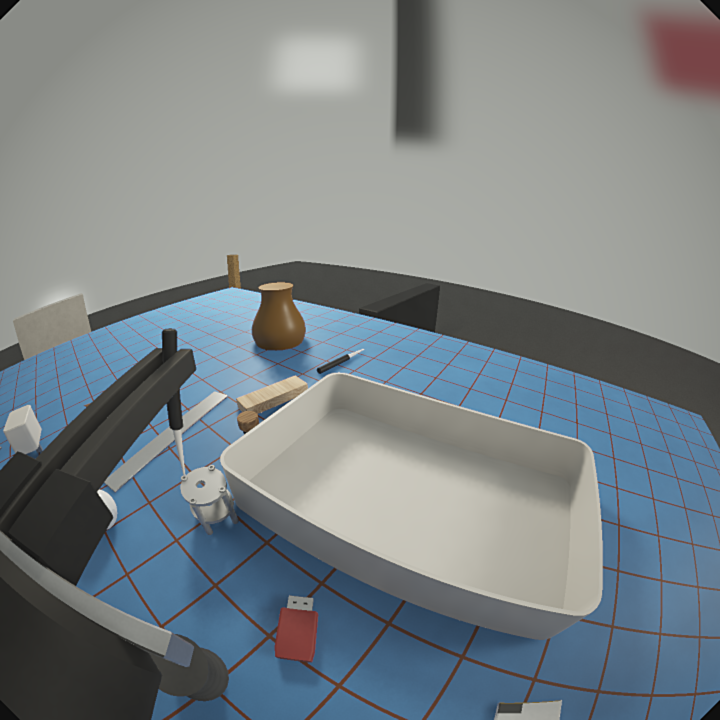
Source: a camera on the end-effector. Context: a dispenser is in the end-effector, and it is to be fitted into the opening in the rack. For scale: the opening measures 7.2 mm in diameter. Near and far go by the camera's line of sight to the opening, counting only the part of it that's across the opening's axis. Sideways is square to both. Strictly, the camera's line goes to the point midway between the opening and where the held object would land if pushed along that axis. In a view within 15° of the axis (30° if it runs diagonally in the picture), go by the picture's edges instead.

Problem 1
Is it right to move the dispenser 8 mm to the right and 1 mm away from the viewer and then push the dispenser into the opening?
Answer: No. Swing the dispenser's top 11° to the left and 4° toward the viewer, pivoting on its tip. Then make that move, and guide it straight in.
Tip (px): (184, 476)
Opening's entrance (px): (200, 484)
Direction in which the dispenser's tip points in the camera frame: [-0.13, 0.95, 0.27]
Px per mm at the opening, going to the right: 1.4
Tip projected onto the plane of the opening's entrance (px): (190, 489)
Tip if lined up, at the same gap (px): (194, 470)
